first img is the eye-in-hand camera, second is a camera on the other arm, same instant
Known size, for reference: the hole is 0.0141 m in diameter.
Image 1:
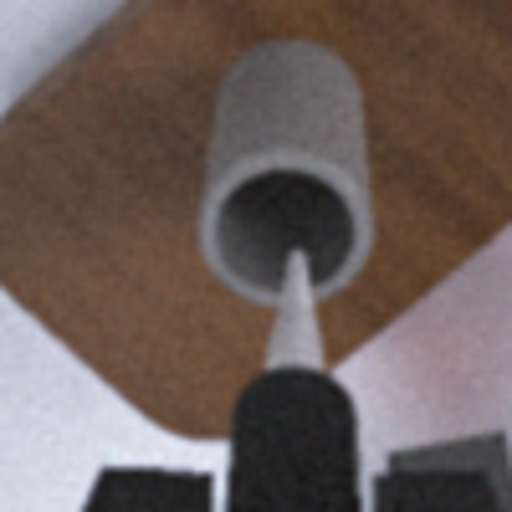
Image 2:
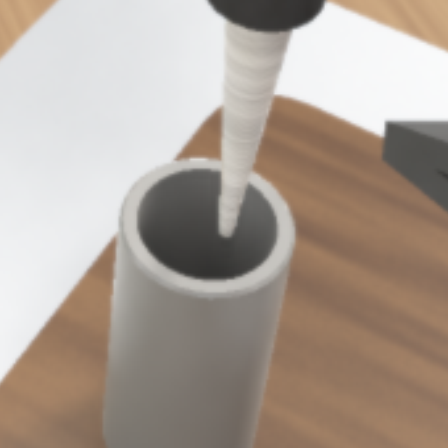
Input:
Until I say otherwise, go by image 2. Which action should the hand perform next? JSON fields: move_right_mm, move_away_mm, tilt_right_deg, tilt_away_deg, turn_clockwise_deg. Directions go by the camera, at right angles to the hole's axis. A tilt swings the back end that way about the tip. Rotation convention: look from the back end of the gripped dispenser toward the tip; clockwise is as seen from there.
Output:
{"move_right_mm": -2.0, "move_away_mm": 1.5, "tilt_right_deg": 0, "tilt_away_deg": 0, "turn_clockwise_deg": 0}

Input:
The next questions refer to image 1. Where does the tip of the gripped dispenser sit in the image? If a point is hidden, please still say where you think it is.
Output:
(296, 256)

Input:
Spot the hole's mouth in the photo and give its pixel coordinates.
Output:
(285, 232)

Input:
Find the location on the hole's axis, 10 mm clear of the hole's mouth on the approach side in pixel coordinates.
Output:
(283, 275)

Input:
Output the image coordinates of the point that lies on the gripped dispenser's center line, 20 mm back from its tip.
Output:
(295, 350)

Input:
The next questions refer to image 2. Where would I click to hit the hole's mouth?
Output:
(207, 222)

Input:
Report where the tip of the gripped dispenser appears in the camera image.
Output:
(226, 231)

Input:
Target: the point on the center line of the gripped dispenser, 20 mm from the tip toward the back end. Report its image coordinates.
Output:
(248, 89)

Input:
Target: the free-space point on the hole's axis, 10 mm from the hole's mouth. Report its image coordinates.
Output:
(216, 155)

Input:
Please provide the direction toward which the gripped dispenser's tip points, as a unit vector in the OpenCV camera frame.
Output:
[-0.04, 0.76, 0.65]

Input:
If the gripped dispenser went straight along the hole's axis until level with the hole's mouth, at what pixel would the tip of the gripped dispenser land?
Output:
(225, 238)

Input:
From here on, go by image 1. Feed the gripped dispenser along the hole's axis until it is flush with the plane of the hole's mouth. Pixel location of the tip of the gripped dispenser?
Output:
(296, 252)

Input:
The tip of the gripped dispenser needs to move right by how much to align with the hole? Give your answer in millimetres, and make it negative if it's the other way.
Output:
-1

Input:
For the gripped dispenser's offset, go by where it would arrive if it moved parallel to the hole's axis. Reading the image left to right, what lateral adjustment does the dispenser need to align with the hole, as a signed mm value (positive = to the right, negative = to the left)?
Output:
-1 mm
